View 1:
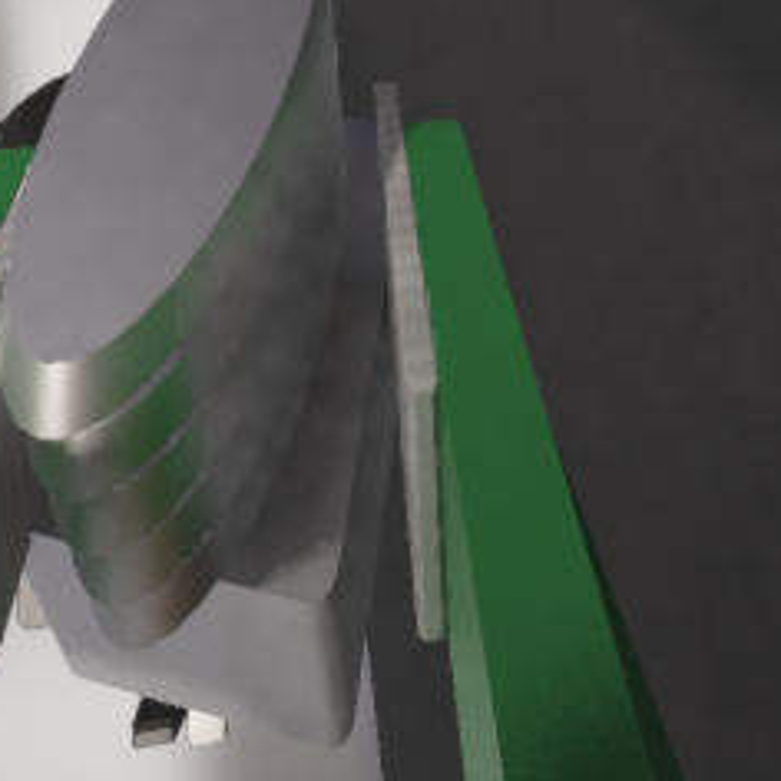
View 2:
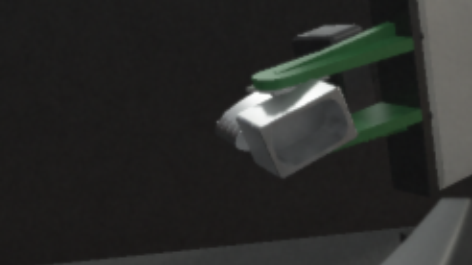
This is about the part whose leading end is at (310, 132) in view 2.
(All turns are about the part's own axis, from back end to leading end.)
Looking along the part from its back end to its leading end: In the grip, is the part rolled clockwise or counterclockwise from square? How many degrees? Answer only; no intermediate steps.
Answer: clockwise, 14°

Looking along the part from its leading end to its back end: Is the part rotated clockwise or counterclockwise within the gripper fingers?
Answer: counterclockwise

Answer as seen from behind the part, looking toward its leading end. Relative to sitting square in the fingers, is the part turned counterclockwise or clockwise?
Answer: clockwise
